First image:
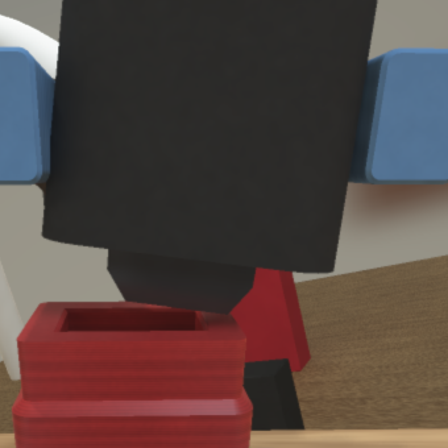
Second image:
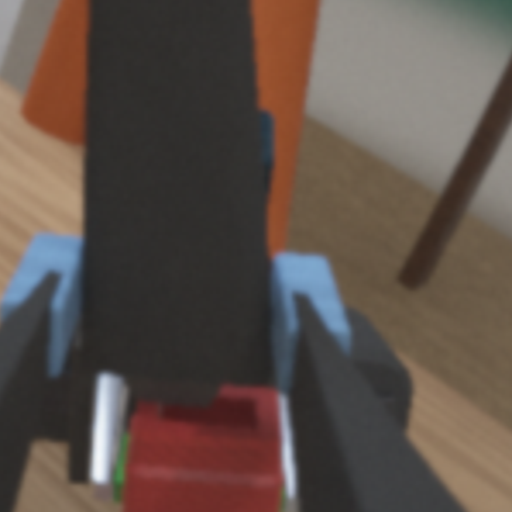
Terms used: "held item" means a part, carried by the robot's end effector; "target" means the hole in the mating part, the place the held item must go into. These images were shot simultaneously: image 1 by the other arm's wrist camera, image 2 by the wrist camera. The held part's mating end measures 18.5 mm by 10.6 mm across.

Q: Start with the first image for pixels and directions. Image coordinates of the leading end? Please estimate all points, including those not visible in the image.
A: (178, 301)
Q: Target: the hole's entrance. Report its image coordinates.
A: (131, 318)
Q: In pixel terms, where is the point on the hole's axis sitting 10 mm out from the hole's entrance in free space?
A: (131, 244)
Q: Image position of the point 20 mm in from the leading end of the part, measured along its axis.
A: (198, 141)
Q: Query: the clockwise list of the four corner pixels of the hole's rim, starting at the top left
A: (67, 309), (195, 308), (205, 329), (58, 330)
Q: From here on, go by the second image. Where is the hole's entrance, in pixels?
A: (209, 408)
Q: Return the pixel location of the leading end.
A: (177, 395)
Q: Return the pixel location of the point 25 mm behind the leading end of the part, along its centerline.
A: (175, 276)
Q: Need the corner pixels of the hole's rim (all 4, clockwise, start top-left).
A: (162, 391), (256, 398), (258, 427), (159, 419)
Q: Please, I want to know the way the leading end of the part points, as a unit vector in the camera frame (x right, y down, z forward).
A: [0.02, 0.94, 0.34]
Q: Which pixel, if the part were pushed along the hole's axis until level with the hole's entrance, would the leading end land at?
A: (176, 405)
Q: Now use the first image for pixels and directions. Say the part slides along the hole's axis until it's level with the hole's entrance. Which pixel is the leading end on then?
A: (178, 318)
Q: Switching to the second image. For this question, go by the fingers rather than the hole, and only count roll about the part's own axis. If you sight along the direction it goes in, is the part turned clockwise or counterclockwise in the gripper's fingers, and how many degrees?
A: Clockwise, 10 degrees
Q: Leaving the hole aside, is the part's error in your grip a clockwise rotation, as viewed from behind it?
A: Yes
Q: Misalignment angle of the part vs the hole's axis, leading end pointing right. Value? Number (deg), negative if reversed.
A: 6
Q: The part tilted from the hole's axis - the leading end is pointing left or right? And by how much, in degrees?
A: 6° right
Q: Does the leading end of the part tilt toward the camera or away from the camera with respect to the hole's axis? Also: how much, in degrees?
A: 0°
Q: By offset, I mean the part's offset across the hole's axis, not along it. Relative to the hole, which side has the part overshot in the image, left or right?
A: Left
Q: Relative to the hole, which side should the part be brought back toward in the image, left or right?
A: Right
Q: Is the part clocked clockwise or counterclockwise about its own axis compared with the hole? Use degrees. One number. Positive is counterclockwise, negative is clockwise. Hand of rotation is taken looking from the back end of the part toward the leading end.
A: -10
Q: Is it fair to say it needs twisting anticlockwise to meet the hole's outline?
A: Yes
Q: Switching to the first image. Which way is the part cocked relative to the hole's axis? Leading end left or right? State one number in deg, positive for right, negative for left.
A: -6
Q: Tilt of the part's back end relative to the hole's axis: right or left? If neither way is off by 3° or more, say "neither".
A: Right
